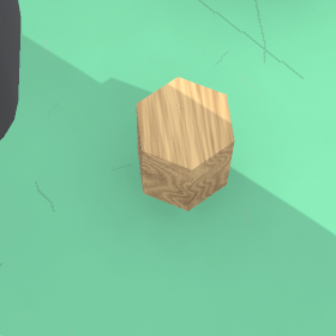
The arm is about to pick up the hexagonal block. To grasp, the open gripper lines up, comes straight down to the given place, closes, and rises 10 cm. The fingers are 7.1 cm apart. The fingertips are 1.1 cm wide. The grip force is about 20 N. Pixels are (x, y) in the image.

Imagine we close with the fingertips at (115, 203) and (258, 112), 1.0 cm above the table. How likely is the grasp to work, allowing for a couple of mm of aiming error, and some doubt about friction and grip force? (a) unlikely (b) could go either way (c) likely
c
